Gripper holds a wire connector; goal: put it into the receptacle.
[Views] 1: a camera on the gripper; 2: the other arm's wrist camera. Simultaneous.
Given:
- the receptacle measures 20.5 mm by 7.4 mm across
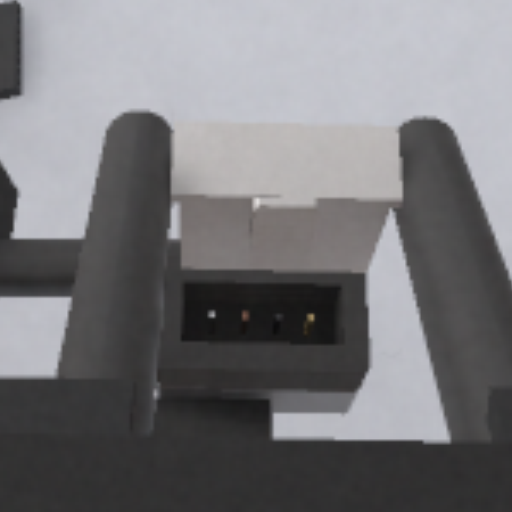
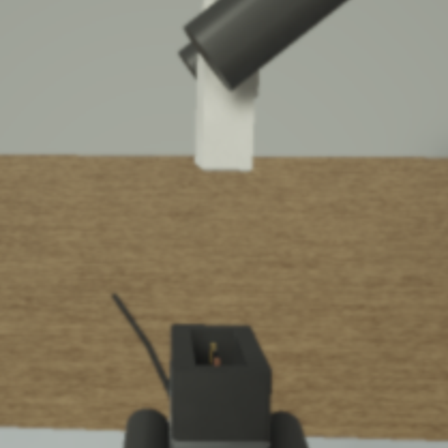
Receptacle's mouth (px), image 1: (262, 312)
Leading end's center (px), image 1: (273, 240)
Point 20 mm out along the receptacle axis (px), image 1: (270, 261)
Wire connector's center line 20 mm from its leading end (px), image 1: (285, 168)
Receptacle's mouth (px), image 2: (216, 345)
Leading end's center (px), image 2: (221, 167)
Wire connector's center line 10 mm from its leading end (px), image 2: (223, 99)
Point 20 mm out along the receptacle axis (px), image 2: (219, 216)
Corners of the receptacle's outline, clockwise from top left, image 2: (189, 328), (233, 329), (247, 366), (195, 365)
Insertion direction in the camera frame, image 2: [-0.02, 0.99, 0.15]
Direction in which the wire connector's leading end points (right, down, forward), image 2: [-0.02, 0.99, 0.15]
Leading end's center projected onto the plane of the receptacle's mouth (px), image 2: (216, 345)
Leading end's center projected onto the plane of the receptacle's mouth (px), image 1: (262, 312)
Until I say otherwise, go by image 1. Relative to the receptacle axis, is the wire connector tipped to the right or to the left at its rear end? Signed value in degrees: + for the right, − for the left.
0.0
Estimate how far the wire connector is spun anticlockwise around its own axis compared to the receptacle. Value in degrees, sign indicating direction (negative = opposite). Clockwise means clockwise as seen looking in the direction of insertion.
0.0
